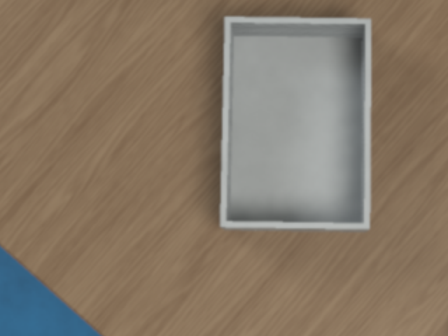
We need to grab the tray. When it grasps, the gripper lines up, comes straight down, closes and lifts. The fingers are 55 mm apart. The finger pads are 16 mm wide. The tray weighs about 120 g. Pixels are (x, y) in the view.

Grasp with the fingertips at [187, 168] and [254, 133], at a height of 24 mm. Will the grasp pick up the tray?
Yes
